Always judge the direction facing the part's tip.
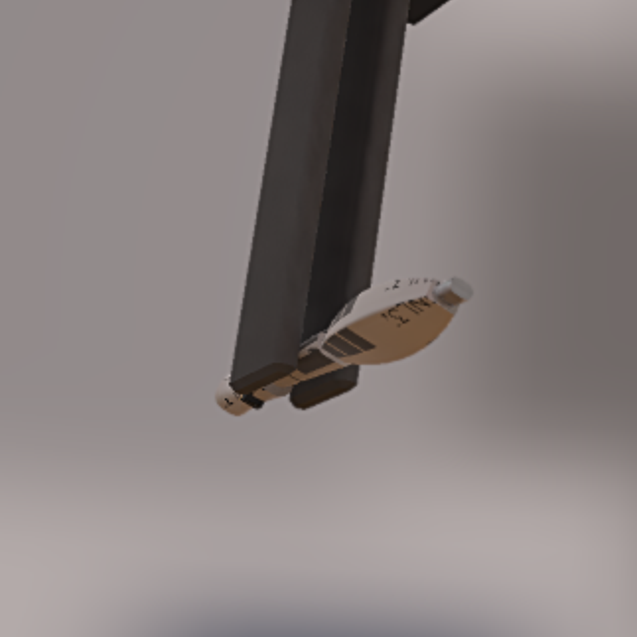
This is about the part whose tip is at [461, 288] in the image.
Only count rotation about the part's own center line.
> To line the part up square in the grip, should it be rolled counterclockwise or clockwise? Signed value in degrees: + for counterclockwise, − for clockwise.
17.0
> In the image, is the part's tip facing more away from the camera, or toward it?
Toward
